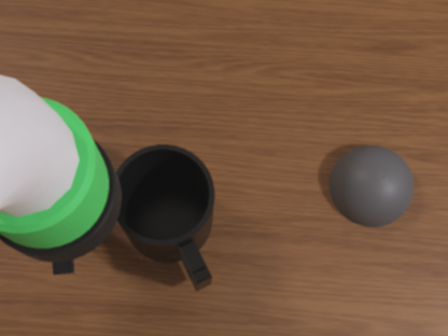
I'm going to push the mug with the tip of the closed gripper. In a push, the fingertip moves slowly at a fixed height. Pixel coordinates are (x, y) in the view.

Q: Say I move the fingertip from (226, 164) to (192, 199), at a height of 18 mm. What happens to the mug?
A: It slides along with almost no turn.
